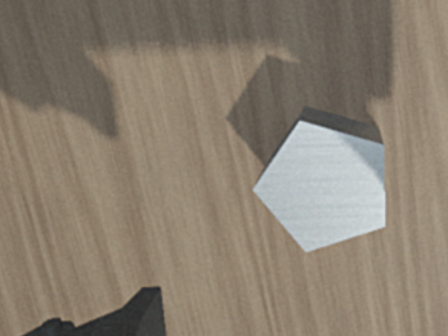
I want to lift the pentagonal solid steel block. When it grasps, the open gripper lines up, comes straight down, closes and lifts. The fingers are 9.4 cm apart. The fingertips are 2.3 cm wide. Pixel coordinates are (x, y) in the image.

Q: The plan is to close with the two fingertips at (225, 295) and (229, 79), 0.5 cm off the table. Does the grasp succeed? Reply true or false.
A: false
